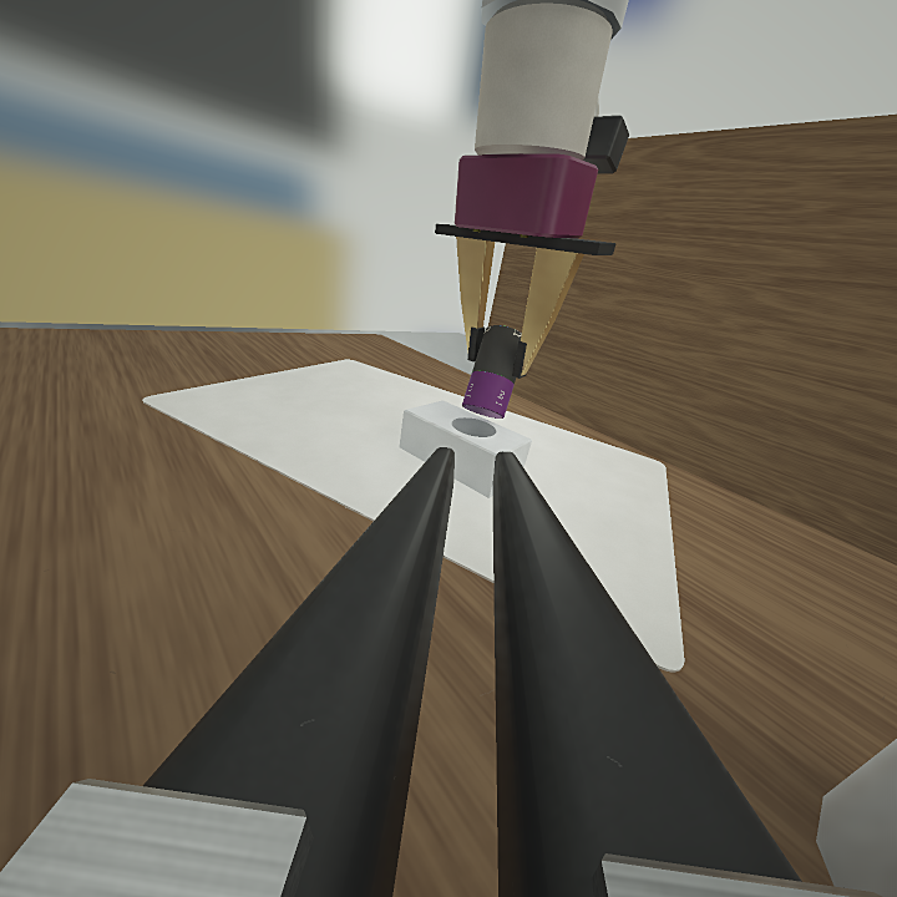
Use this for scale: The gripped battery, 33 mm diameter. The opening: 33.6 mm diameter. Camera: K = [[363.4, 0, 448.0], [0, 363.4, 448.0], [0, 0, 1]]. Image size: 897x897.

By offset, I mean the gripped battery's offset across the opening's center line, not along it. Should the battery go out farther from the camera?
No
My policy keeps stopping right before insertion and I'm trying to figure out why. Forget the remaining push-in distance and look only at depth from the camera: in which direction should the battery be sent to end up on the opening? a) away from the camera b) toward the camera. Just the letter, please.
b
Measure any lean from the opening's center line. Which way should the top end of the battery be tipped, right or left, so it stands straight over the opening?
It should be tipped left.
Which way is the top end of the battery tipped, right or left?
It's tipped right.
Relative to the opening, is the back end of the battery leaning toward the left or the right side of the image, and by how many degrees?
Toward the right side, 5 degrees
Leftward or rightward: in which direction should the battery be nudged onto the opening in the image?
Leftward
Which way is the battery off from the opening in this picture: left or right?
right
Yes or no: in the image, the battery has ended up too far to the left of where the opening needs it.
No
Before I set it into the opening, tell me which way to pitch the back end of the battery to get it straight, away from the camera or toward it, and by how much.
Toward the camera by 30°
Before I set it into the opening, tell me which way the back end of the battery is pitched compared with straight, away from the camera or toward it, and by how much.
Away from the camera by 30°
